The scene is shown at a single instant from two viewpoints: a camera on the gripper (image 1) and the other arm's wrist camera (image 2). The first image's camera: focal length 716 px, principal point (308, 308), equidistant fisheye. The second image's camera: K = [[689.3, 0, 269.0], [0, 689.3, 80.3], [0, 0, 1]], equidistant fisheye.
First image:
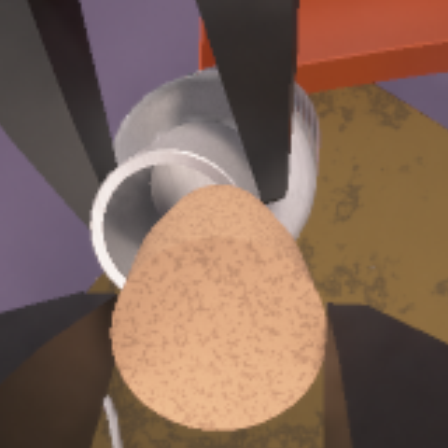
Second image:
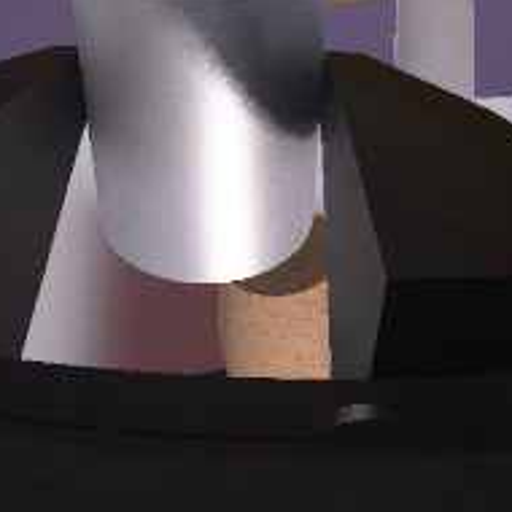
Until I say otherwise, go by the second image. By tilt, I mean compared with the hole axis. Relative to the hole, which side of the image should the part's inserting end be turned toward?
Right
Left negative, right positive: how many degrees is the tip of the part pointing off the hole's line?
-8°
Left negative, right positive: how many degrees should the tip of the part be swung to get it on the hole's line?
8°
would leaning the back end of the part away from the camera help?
no
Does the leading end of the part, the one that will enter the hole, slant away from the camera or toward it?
toward
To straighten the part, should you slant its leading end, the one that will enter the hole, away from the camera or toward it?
away
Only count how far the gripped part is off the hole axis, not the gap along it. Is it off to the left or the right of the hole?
right
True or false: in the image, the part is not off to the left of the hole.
True
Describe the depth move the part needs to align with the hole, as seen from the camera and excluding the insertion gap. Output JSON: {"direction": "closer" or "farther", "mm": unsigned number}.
{"direction": "closer", "mm": 1.0}
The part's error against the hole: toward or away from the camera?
Away
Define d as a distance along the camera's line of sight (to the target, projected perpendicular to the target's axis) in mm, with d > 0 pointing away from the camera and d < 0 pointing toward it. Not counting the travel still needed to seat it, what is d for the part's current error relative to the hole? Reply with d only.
1.0
